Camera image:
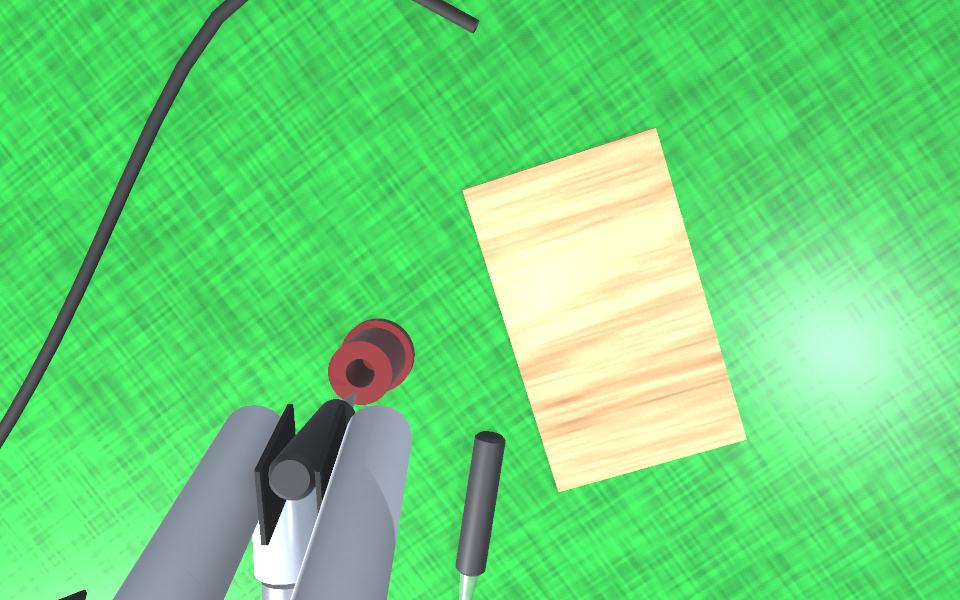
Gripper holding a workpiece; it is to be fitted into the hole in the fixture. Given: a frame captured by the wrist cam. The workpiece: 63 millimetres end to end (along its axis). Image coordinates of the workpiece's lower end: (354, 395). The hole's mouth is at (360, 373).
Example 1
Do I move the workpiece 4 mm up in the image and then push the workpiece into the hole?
Not yet. Tilt the workpiece's rear end 2° left, pivoting on its tip. Then make that move, and slide it straight in.
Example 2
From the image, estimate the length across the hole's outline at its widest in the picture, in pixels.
29
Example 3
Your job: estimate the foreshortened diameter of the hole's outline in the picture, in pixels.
28
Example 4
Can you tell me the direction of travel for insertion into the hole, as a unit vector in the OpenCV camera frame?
[0.07, -0.13, 0.99]
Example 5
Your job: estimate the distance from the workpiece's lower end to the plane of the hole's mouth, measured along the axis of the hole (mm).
7
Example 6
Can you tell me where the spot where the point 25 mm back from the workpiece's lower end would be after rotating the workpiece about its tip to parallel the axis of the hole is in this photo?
(330, 421)
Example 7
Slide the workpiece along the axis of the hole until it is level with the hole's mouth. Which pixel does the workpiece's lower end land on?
(360, 388)
